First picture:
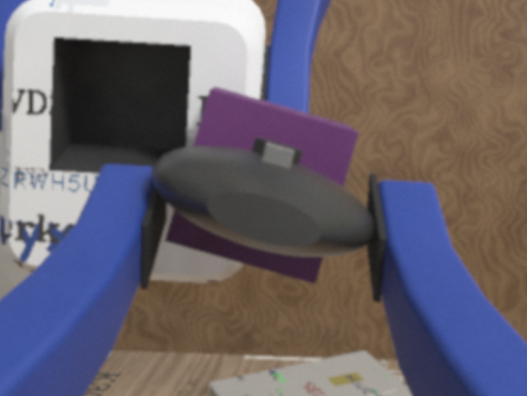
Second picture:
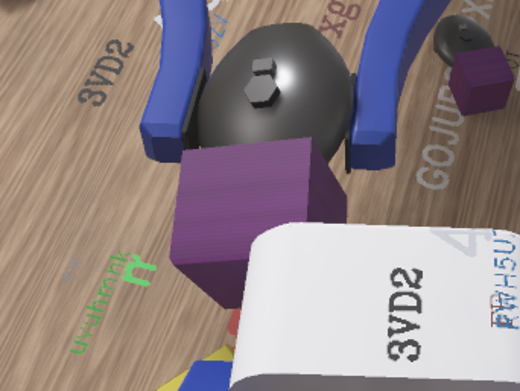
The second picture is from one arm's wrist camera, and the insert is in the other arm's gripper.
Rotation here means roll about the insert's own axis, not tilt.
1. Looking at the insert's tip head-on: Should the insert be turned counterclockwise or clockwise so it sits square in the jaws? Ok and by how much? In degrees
13° clockwise
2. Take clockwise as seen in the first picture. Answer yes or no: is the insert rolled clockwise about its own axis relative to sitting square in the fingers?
Yes
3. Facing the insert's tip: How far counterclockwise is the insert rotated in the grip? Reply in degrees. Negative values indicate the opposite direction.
13
